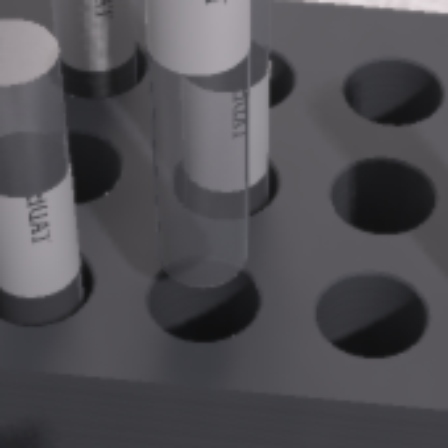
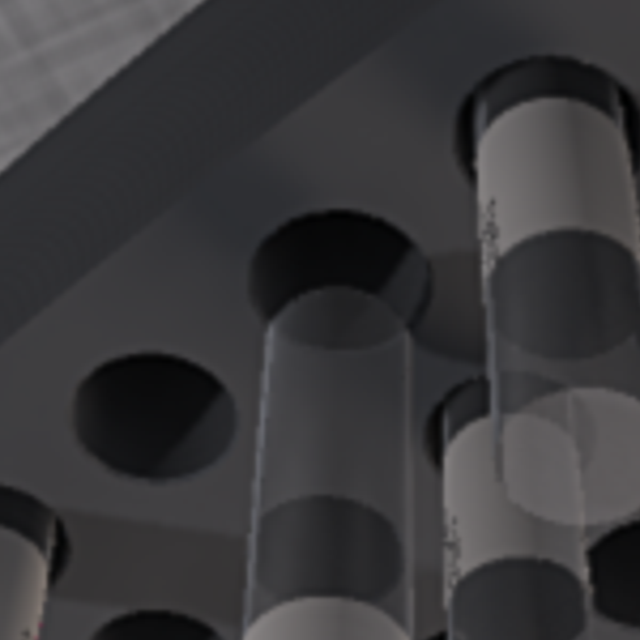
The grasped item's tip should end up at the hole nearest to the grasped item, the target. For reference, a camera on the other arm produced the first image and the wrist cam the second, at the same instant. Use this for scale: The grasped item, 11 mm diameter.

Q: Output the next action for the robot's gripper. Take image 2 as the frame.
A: It's lined up and straight, so guide it straight in.
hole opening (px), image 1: [204, 298]
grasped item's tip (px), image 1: [203, 257]
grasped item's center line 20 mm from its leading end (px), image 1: [200, 136]
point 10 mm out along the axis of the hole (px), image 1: [202, 242]
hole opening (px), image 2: [340, 284]
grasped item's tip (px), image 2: [339, 339]
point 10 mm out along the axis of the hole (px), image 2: [337, 361]
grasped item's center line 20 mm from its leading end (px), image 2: [332, 513]
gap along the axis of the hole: 7 mm
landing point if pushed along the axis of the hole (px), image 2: [340, 284]
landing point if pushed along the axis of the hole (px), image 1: [203, 297]
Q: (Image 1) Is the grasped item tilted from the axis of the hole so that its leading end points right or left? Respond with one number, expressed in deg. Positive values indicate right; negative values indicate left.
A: 0
